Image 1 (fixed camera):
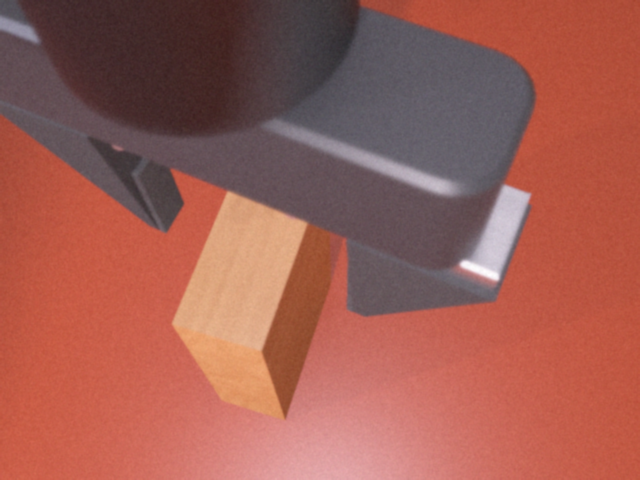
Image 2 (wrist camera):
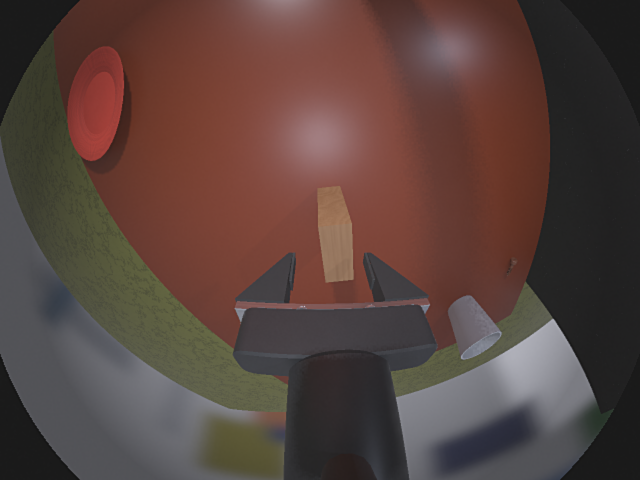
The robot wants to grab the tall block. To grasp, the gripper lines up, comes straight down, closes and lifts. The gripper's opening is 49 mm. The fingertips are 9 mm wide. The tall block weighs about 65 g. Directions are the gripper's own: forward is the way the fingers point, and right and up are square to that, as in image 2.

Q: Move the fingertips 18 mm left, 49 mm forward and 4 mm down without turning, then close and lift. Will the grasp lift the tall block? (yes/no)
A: no

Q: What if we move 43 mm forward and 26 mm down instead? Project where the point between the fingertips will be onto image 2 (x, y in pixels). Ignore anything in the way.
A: (326, 251)

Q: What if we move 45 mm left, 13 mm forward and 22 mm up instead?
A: (266, 221)

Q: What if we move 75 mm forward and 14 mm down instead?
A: (325, 224)

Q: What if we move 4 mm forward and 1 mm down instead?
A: (329, 255)

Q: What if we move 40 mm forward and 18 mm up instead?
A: (328, 210)

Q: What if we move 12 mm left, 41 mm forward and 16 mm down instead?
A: (313, 244)
